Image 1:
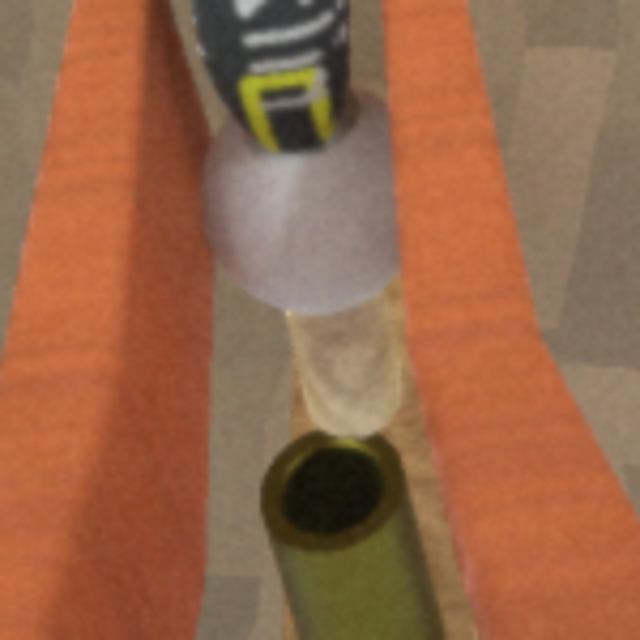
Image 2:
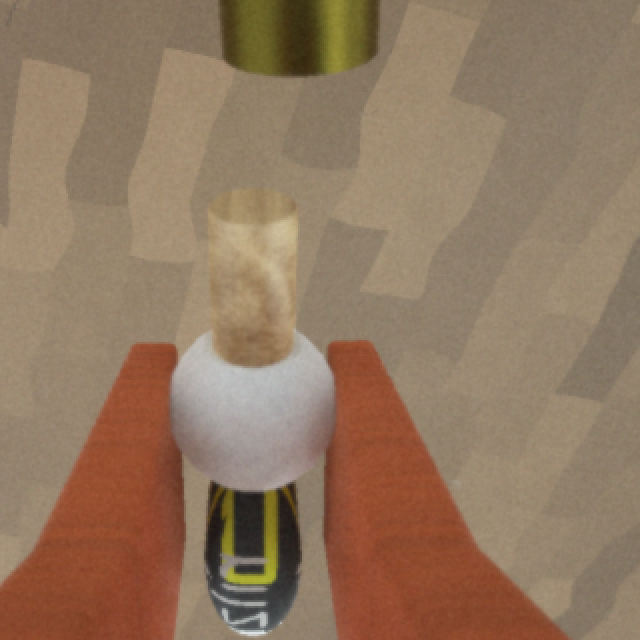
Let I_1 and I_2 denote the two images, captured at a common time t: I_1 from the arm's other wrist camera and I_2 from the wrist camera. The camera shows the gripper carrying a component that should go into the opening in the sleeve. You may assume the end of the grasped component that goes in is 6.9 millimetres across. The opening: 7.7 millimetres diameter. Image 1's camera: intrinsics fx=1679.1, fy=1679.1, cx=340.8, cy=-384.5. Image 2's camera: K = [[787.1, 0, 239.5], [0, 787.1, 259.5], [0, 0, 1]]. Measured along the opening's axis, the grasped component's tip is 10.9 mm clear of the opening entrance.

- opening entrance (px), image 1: (331, 486)
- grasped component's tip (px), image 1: (355, 397)
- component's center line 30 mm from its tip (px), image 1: (287, 60)
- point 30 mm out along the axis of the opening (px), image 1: (243, 165)
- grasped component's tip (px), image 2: (252, 205)
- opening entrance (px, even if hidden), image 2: (299, 50)
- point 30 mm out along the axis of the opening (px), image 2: (305, 374)
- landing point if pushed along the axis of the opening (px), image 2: (244, 65)
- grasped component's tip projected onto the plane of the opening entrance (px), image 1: (384, 509)
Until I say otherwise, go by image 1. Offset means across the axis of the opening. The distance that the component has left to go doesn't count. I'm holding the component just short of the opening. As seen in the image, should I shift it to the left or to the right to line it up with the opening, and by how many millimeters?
To the left, 3.2 mm
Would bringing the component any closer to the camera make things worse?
Yes
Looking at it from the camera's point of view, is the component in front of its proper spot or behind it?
front
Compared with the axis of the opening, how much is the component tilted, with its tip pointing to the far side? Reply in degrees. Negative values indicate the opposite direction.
3
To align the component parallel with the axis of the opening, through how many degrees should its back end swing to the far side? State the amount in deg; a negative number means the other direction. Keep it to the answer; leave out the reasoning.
3
